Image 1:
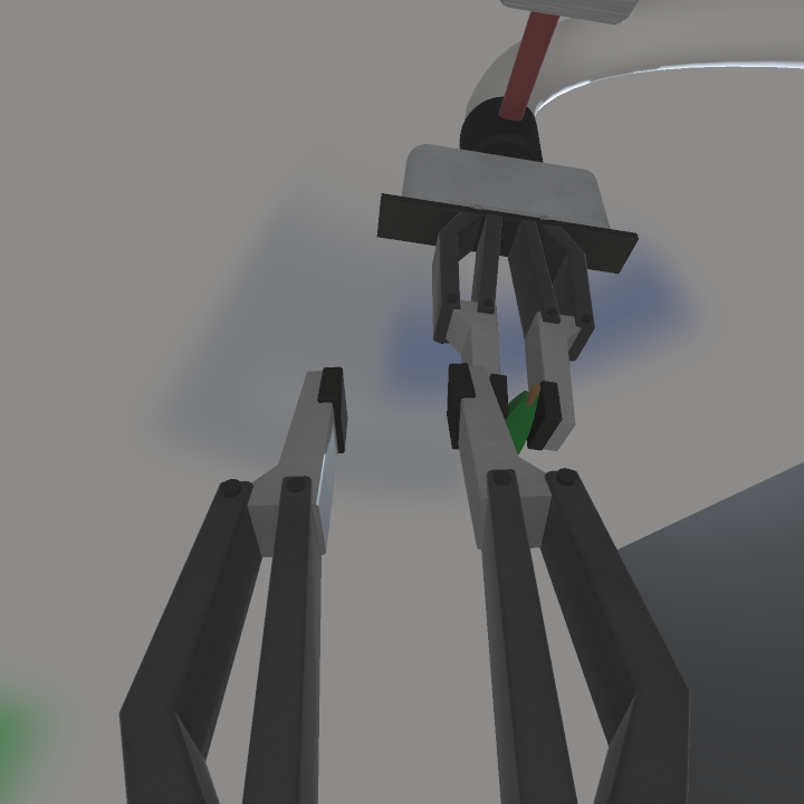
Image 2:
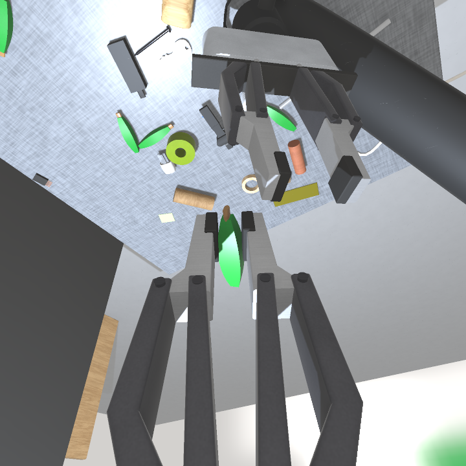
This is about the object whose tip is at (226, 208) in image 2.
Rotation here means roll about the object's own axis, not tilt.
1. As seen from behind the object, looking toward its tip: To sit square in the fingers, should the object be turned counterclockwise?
No
